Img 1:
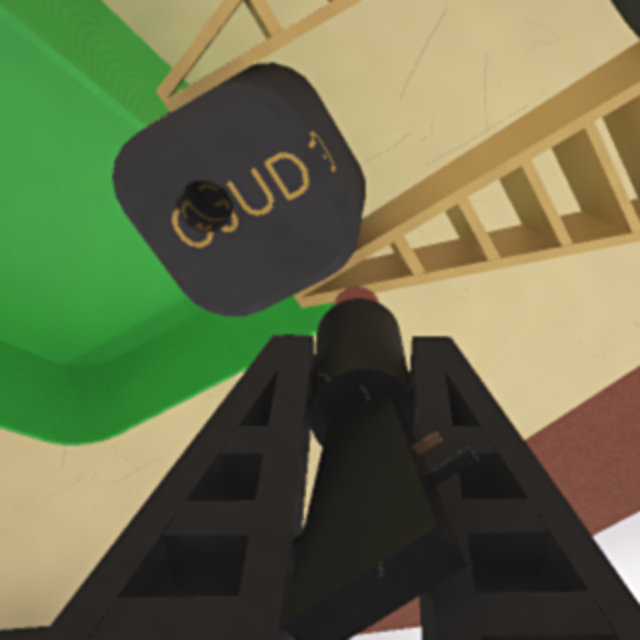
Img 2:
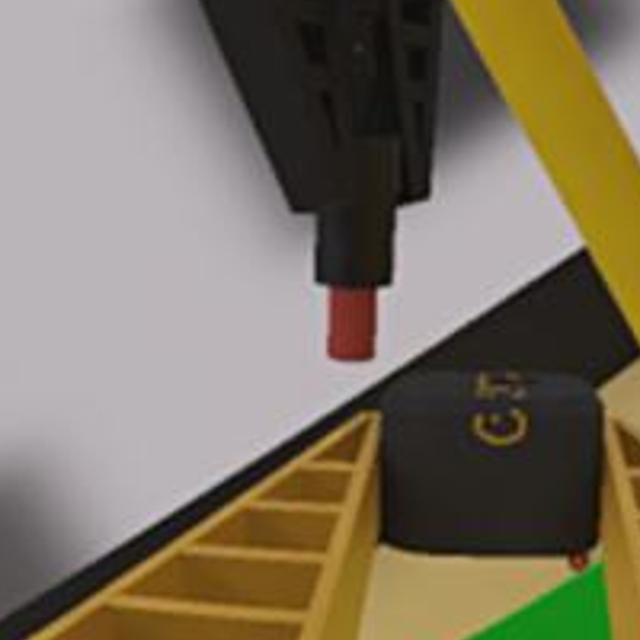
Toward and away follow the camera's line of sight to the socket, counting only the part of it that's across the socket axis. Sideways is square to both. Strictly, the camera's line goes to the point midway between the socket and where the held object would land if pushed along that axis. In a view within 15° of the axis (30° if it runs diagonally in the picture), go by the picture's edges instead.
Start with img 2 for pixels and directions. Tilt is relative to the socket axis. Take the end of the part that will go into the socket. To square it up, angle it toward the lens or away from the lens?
Toward the lens

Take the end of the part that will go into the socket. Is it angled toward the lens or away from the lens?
Away from the lens

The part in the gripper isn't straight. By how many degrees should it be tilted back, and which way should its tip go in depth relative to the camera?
8°, tip toward the camera

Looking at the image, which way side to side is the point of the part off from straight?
Left

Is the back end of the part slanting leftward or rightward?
It slants rightward.

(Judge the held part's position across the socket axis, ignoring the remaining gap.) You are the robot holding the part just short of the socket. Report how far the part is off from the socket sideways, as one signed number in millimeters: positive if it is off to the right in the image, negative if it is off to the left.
-21.0 mm

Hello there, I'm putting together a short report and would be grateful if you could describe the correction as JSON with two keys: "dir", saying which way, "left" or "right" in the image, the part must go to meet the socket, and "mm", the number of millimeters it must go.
{"dir": "right", "mm": 21.0}

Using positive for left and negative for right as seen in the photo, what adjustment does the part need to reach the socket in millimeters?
-21.0 mm

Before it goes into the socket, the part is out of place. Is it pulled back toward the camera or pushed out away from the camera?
Pulled back

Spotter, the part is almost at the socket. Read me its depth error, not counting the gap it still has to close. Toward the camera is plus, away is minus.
+10.1 mm
